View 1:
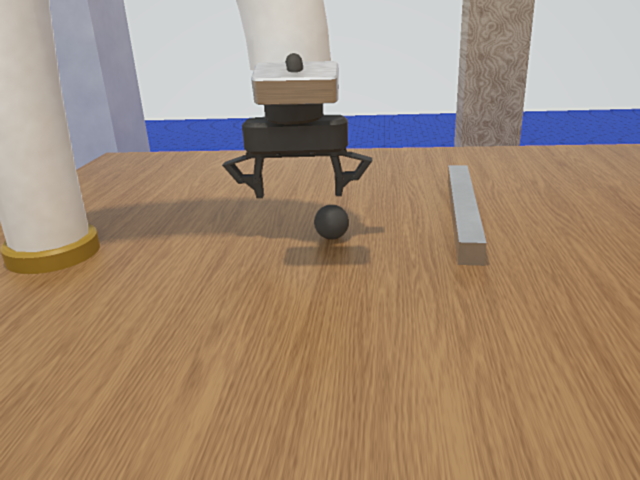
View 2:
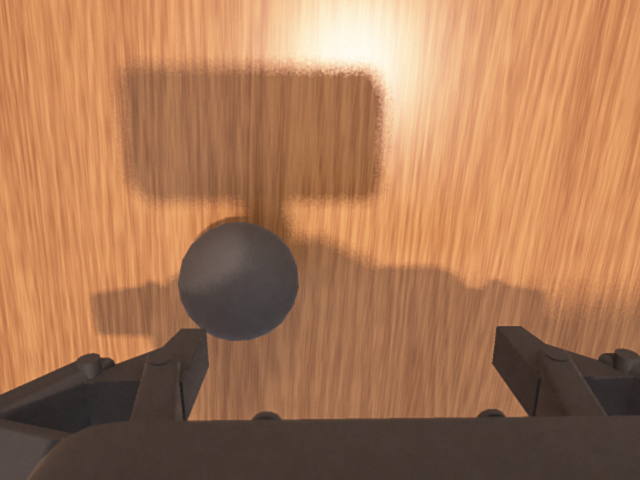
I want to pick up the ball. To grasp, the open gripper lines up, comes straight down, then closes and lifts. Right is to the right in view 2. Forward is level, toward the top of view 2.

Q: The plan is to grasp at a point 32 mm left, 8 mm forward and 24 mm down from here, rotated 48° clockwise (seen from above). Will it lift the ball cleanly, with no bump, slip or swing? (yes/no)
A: yes
